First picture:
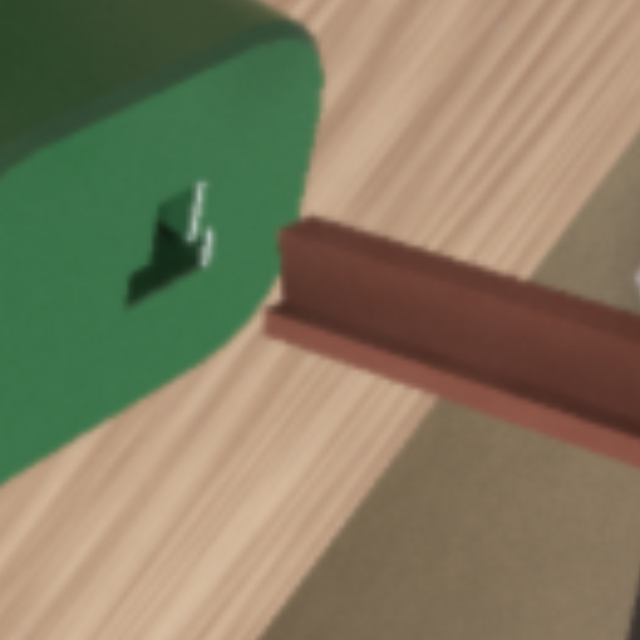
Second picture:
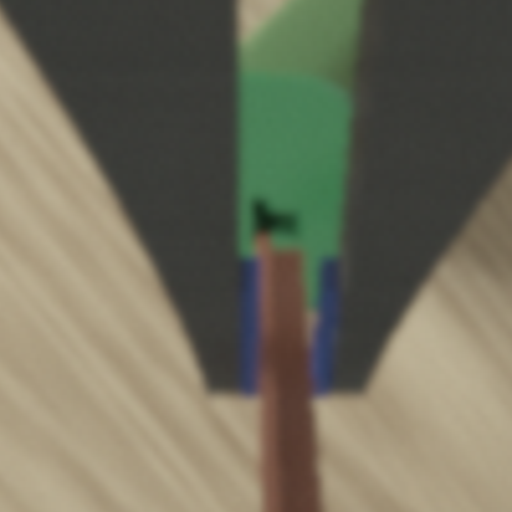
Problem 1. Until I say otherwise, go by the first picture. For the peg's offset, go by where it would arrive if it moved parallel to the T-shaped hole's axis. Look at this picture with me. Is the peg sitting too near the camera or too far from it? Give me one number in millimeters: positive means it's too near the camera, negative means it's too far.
+2 mm
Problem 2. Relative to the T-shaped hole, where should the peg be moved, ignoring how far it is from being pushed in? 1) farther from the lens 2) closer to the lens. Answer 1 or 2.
1
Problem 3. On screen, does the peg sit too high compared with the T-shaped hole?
Yes
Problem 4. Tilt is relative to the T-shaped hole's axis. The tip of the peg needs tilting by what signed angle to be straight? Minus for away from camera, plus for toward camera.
+12°
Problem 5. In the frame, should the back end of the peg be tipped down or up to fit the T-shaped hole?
down
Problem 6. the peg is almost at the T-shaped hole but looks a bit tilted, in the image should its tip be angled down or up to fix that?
its tip should be angled up.
